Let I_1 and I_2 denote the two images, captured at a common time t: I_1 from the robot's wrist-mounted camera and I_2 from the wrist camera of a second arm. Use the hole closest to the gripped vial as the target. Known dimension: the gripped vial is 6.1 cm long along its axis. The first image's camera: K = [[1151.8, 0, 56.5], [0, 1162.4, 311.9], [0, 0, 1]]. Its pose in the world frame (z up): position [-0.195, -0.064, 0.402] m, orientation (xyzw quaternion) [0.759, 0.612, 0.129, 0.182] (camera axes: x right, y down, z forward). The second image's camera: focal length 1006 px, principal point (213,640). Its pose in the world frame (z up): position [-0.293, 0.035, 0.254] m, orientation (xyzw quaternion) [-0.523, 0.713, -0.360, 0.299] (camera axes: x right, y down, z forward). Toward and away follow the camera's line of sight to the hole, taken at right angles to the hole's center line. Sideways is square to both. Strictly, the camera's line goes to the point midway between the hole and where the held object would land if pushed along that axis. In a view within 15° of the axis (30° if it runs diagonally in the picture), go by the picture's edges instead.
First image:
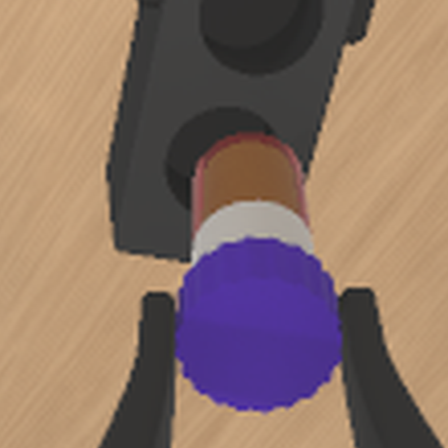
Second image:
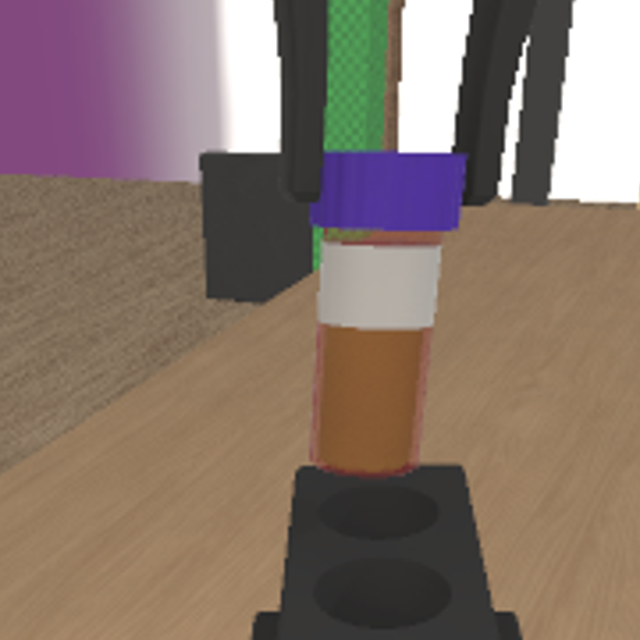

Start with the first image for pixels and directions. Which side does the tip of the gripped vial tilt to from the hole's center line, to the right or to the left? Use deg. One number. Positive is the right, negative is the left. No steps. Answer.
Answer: 9
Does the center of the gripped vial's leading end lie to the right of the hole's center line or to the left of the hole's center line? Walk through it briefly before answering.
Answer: Tip at (247,179), hole at (224,164)
Gap along the axis ≈ 11.9 mm
Pushed straight in, it lands at (240,162)
Its miss has a component of 16.0 px to the right
Scale that way ≈ 4.46 px/mm
Offset = 16.0 / 4.46 = 3.6 mm
Answer: right
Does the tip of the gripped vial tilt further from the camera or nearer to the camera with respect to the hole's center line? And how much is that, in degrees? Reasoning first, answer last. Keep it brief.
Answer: Tip at (247,179)
50 mm back along its center line: (256,311)
If it were straight, that would be at (288,273)
The difference has a component of 25.0 px further from the camera
At about 4.95 px/mm, that's 25.0 / 4.95 = 5.1 mm
Its rear end leans asin(5.1 / 50) = 6° that way, so its tip points nearer to the camera
Answer: 6° nearer
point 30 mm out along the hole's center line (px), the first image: (242,212)
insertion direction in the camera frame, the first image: [0.00, -0.44, 0.90]
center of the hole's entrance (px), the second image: (378,510)
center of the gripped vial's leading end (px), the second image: (363,464)
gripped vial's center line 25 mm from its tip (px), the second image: (373,346)
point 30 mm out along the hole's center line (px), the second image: (381,381)
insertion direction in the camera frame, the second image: [0.07, 0.82, 0.56]
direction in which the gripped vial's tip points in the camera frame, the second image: [-0.02, 0.91, 0.42]
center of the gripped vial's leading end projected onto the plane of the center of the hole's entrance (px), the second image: (362,513)
